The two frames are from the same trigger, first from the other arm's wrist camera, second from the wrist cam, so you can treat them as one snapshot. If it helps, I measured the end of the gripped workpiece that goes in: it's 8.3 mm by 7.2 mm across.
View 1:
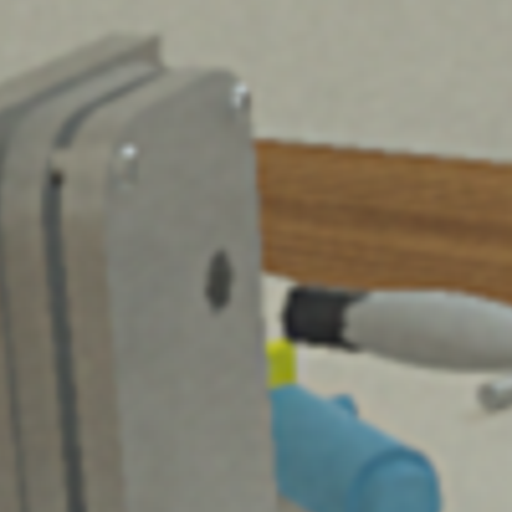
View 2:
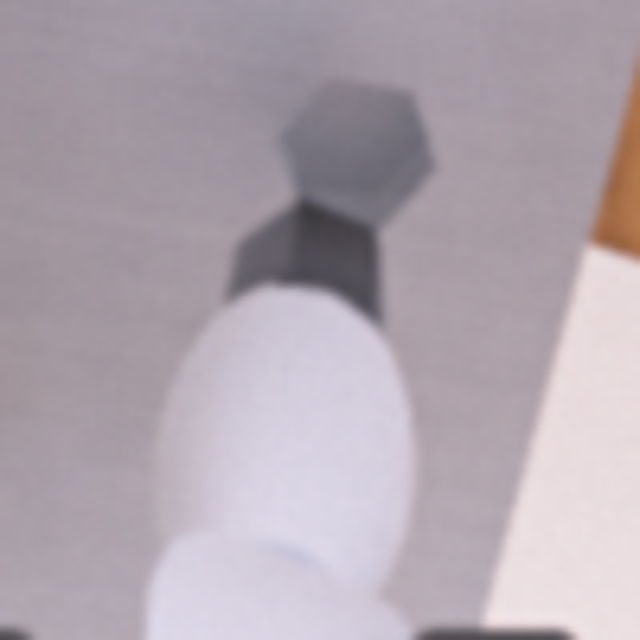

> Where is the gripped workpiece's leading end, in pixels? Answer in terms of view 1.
[293, 313]

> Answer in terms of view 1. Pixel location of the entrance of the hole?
[219, 282]

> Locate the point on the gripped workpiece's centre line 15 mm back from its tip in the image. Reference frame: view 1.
[404, 327]

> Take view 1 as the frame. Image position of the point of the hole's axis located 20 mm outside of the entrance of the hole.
[369, 292]

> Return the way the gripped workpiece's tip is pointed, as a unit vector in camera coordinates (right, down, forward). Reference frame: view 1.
[-0.94, -0.10, 0.32]

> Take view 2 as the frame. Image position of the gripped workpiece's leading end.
[312, 271]

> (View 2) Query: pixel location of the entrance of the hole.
[356, 155]

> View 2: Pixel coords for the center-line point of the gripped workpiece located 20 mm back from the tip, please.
[286, 456]

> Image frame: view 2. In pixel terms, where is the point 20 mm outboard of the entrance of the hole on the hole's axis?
[375, 306]

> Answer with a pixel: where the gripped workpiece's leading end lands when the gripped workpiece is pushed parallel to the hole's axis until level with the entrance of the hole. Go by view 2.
[306, 193]

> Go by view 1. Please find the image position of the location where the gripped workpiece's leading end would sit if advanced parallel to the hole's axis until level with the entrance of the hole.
[213, 307]

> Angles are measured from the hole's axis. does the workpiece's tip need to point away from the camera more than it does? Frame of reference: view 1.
no

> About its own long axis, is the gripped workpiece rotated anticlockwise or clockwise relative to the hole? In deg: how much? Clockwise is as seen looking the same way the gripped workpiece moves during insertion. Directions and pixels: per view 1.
12.1 degrees clockwise

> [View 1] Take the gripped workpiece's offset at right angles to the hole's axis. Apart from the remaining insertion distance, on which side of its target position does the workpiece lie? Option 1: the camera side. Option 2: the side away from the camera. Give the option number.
1

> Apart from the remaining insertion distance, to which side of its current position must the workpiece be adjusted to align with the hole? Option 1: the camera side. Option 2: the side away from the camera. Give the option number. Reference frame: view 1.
2

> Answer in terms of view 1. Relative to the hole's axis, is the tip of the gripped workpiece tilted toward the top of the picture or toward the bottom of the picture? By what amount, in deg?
3.3 degrees up

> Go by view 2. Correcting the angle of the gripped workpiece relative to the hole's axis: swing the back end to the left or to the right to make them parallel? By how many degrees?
5.1 degrees right

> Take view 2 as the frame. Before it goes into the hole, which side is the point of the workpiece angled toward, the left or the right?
It's angled toward the right.
